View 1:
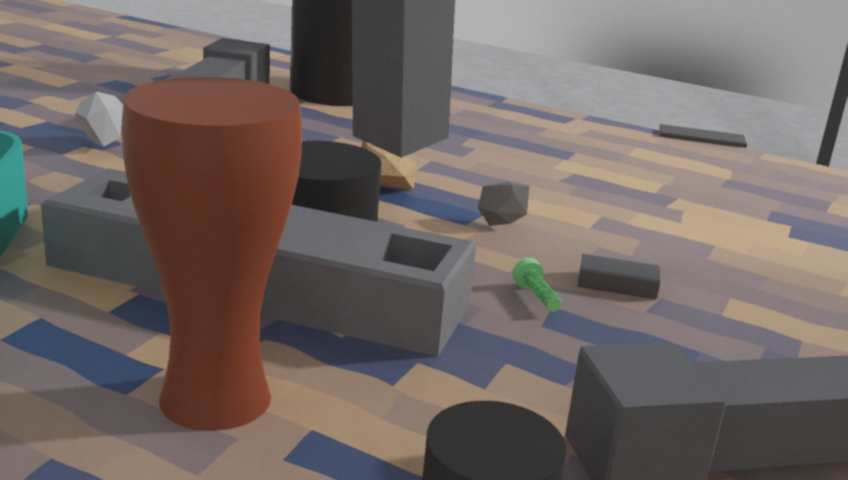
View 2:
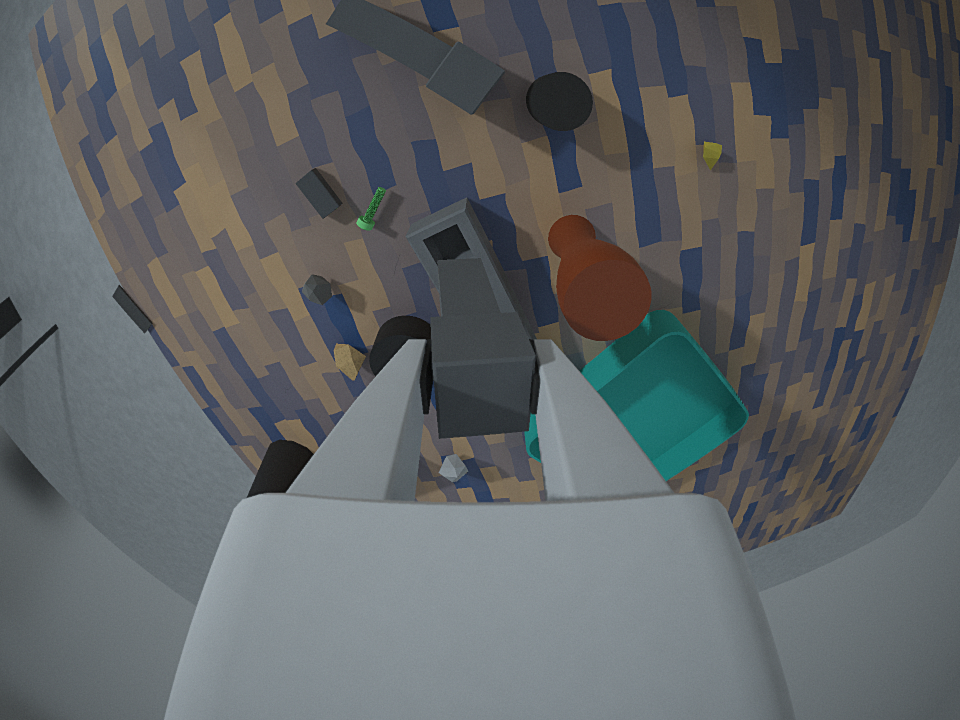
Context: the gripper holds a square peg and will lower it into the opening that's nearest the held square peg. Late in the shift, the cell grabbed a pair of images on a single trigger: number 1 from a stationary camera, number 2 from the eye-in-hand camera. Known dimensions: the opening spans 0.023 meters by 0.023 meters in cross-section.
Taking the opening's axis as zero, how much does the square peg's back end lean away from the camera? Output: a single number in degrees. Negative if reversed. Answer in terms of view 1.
-7

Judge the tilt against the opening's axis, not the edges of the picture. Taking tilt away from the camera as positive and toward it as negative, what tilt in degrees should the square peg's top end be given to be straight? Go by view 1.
+7°

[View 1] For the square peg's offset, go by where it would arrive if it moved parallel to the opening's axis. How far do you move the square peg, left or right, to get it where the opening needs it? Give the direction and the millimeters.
7 mm right

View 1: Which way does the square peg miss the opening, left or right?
left

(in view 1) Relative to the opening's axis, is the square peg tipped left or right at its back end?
left

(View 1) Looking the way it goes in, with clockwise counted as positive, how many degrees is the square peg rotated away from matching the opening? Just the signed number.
+25

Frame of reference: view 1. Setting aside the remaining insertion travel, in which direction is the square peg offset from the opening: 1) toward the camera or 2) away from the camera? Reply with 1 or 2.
1

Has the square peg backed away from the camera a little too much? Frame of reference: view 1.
No
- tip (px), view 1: x=400, y=137
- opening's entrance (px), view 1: x=411, y=251
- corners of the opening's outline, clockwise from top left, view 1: x=391, y=233, x=452, y=245, x=433, y=271, x=368, y=257
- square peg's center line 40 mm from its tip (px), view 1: x=403, y=15
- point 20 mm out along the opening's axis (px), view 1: x=416, y=197
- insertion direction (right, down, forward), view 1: [-0.08, 0.91, 0.41]
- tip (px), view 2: x=459, y=279
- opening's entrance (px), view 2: x=448, y=247
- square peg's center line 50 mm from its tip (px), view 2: x=469, y=325
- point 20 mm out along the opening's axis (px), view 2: x=445, y=260
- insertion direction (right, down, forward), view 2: [0.00, -0.59, 0.81]
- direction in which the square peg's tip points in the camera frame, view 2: [-0.12, -0.55, 0.83]
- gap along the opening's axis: 43 mm
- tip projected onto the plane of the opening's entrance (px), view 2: x=462, y=249
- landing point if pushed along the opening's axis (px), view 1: x=391, y=256
